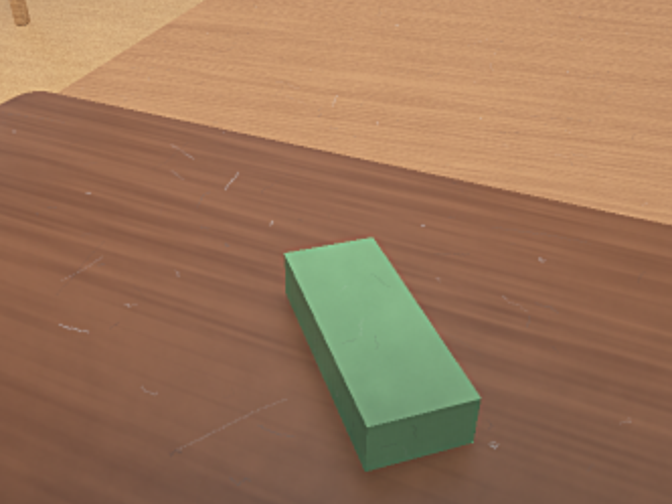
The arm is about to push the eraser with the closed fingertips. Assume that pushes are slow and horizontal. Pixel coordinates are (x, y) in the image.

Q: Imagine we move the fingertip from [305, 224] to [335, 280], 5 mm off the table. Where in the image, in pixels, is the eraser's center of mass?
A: [369, 338]

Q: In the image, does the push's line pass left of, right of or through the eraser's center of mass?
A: Through it

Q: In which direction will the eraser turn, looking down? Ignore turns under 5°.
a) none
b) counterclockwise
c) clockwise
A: a
